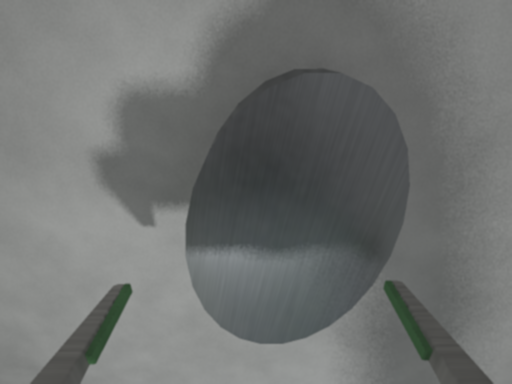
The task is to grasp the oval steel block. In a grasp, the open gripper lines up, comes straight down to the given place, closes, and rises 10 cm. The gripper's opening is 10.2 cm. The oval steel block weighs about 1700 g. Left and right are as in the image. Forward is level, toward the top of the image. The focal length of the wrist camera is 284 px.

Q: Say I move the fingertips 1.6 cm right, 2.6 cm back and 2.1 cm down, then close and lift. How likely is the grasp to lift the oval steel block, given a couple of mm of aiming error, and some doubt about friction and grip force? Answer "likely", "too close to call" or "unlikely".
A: unlikely

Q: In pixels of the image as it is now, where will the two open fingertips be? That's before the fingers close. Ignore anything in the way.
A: (189, 294) and (388, 292)
